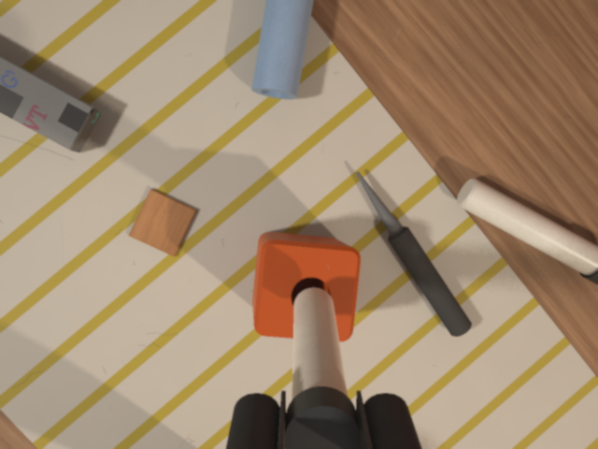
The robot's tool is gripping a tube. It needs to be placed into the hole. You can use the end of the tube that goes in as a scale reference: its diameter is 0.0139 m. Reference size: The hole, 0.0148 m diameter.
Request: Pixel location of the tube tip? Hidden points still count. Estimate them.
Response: [313, 305]

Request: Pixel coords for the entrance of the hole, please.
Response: [310, 297]

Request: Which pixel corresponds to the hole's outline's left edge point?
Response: [291, 297]

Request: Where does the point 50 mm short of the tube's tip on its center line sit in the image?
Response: [318, 378]

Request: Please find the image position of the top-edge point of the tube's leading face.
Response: [313, 288]

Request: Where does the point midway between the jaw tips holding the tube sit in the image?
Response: [320, 410]

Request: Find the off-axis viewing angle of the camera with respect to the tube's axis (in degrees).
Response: 22°

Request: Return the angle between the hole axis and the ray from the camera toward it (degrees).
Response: 13°

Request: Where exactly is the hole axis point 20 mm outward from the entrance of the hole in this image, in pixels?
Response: [318, 308]

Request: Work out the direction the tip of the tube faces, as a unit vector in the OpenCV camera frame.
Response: [0.00, -0.24, 0.97]

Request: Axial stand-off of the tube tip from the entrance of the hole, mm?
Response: Unclear when looking along the axis: roughly 0 to 14 mm. A look from the side would help.

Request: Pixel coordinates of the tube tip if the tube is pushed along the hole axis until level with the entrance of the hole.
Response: [310, 300]

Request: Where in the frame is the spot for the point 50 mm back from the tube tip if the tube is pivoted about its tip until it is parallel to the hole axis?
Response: [337, 343]

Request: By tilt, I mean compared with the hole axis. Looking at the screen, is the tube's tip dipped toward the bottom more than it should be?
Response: No

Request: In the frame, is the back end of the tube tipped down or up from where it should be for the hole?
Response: down

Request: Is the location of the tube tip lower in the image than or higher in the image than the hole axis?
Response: lower

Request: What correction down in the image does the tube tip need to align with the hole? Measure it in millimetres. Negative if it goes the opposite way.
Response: -1.1
